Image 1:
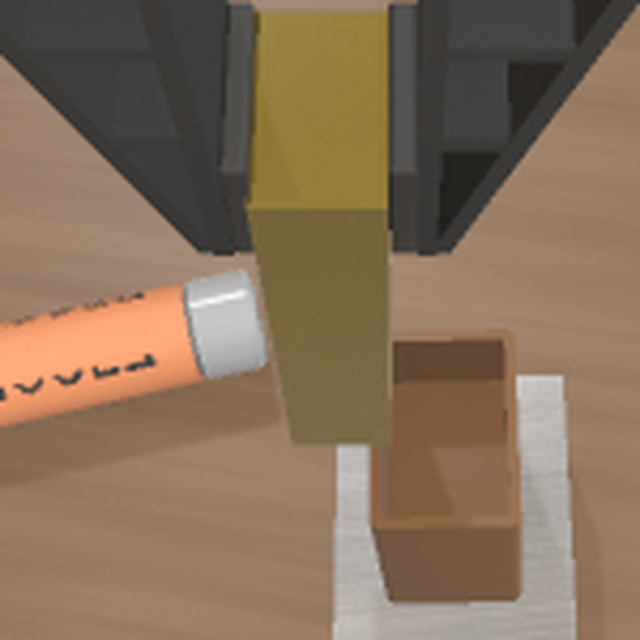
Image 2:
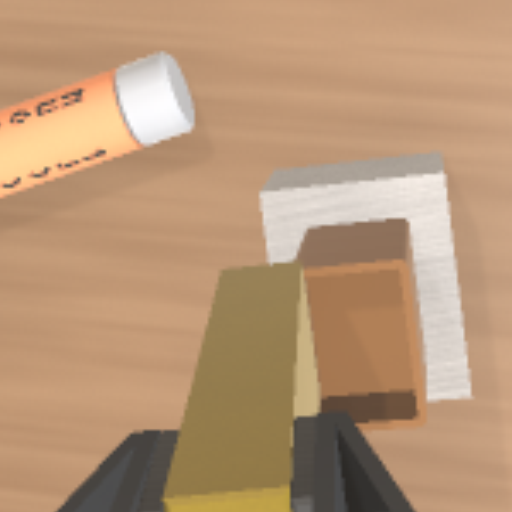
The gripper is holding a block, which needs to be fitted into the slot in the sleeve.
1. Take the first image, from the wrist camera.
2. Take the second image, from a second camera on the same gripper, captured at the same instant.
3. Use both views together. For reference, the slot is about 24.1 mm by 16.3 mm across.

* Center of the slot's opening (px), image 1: (443,426)
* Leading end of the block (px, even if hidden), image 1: (343,370)
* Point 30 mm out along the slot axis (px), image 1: (432,324)
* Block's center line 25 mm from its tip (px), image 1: (337,297)
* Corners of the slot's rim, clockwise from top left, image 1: (380,342), (504,338), (510,515), (379,517)
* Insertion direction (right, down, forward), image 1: [0.06, 0.51, 0.86]
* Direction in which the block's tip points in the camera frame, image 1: [0.00, 0.44, 0.90]
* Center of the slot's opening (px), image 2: (357,348)
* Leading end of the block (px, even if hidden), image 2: (270,326)
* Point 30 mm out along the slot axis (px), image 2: (347,417)
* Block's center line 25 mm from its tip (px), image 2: (262,393)
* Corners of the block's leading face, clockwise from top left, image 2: (225,271), (298,263), (314,381), (242,388)
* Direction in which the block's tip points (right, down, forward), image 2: [0.07, -0.16, 0.99]
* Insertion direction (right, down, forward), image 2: [0.14, -0.08, 0.99]
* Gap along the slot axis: 4.6 mm
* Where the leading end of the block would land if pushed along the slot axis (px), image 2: (273,318)
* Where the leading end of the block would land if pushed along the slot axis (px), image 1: (346,384)

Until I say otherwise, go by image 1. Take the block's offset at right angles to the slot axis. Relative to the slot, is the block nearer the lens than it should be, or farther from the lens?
Farther

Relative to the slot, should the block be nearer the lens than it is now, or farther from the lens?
Nearer

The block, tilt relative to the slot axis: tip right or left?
Left

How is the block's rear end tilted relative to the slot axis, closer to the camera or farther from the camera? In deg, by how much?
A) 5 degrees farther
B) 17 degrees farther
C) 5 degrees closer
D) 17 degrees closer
C

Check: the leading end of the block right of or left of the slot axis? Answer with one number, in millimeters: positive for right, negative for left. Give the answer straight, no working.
-11.5

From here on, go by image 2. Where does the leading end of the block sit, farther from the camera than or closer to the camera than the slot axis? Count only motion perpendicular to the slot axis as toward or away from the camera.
Closer
